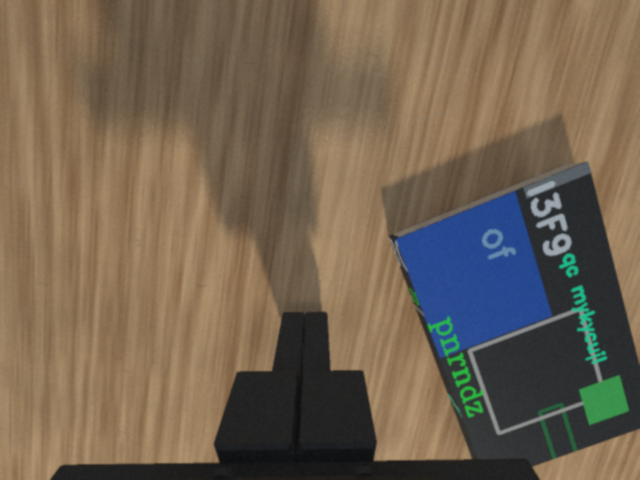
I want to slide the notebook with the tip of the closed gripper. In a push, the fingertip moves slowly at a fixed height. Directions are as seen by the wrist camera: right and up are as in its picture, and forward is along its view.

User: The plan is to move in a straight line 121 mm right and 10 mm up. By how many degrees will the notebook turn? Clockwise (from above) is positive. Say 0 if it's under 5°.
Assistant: 30
